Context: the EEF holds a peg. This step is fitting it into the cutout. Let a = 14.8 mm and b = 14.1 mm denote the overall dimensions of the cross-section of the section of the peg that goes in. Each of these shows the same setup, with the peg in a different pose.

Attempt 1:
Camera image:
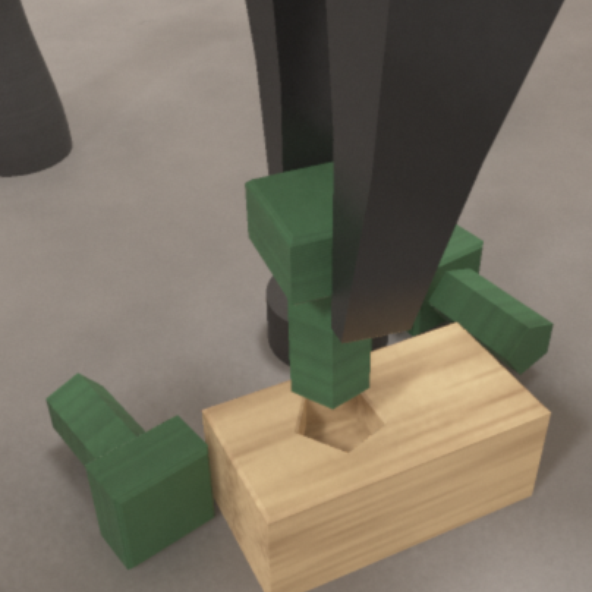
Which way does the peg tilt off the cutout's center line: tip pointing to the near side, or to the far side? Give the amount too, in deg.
near side, 1°
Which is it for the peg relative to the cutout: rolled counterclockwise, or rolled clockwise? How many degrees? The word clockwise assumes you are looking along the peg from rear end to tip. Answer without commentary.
clockwise, 6°
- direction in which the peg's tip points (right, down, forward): [0.06, 0.81, 0.59]

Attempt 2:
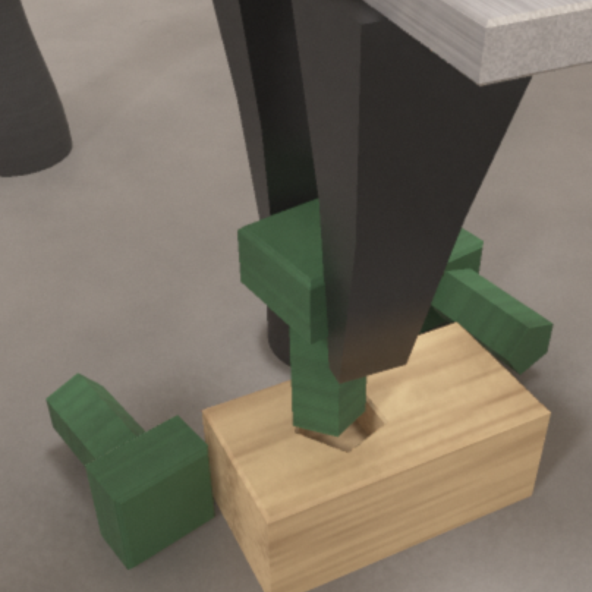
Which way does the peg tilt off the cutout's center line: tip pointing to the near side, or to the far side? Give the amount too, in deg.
near side, 1°
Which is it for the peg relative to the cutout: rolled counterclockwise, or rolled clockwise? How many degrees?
counterclockwise, 8°
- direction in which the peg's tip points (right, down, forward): [0.05, 0.81, 0.59]
